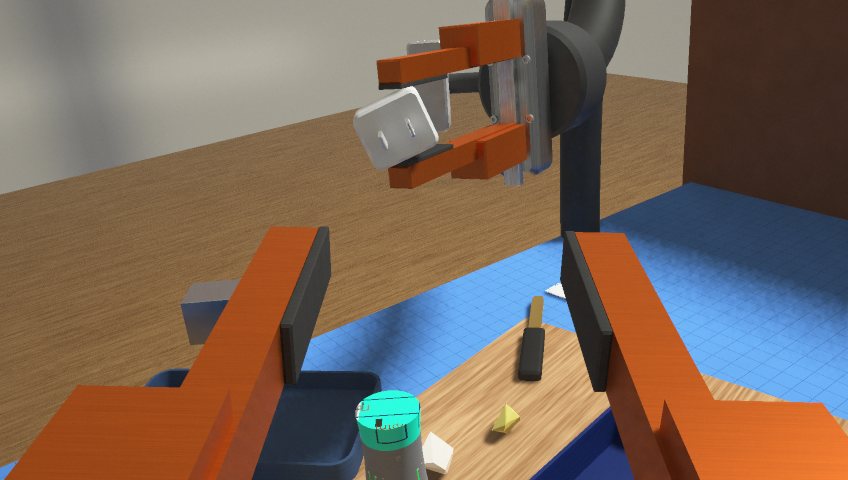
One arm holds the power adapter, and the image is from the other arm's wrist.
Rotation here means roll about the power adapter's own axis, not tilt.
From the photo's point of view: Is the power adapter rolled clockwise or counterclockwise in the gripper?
Counterclockwise
